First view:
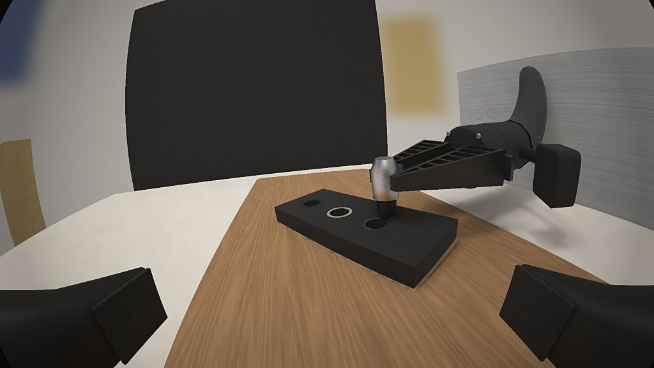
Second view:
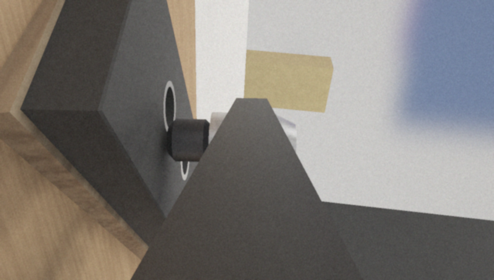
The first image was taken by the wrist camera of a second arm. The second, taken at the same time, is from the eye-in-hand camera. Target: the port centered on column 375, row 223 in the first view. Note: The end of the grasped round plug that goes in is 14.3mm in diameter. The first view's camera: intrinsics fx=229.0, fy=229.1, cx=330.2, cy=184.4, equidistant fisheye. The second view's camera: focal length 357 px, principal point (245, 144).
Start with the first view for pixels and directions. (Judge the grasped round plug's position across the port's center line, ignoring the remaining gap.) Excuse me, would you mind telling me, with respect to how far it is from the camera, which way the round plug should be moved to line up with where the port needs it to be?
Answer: Nearer the camera
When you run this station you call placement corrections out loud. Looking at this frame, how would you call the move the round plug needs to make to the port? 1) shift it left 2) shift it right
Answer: 1
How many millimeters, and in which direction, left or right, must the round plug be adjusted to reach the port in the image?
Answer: 8 mm, left
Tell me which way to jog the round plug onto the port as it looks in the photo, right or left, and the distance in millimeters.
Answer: Left, 8 millimeters
